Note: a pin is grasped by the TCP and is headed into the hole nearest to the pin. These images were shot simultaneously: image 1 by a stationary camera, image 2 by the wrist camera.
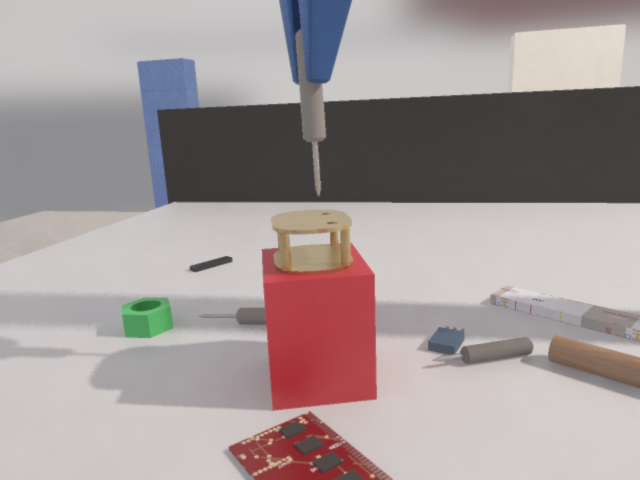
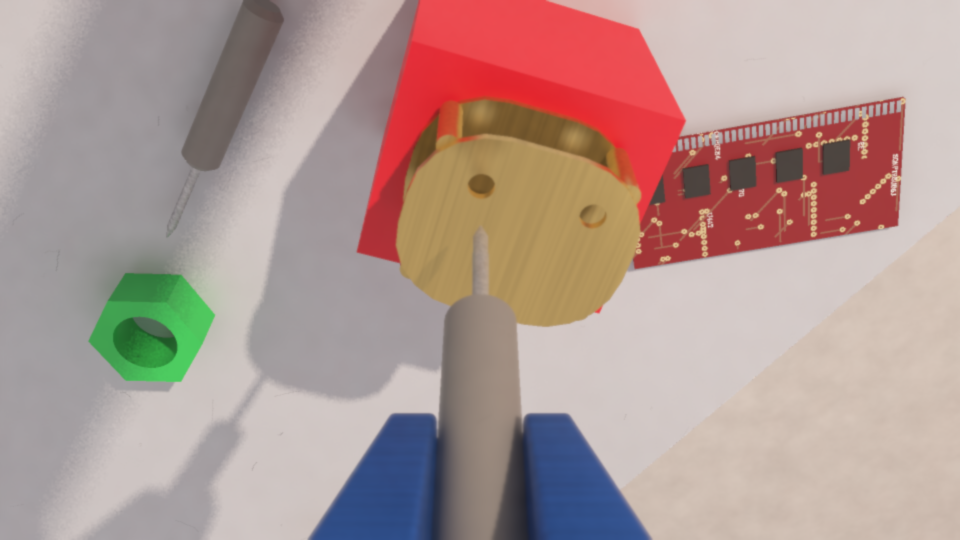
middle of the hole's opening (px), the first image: (325, 213)
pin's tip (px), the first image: (318, 196)
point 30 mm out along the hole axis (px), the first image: (323, 158)
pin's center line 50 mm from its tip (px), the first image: (311, 100)
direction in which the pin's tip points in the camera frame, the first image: [0.07, 0.96, 0.26]
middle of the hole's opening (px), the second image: (481, 186)
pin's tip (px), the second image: (480, 226)
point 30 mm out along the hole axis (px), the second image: (481, 265)
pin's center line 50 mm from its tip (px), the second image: (480, 401)
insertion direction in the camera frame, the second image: [0.00, -0.53, 0.85]
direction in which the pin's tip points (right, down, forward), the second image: [0.00, -0.55, 0.83]
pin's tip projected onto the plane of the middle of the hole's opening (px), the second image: (480, 202)
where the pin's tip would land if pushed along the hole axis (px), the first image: (319, 214)
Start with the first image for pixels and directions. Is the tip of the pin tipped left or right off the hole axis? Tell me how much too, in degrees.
right, 1.4°
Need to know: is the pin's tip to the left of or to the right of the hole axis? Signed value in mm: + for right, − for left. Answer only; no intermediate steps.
-3
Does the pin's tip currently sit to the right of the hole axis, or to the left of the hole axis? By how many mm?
left, 3 mm
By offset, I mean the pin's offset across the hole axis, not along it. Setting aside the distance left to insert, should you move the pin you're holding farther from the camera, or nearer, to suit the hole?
Farther
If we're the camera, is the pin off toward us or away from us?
toward us
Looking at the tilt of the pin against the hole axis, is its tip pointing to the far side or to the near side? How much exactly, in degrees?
far side, 0.5°
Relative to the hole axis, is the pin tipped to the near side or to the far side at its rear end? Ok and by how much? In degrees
near side, 0.5°
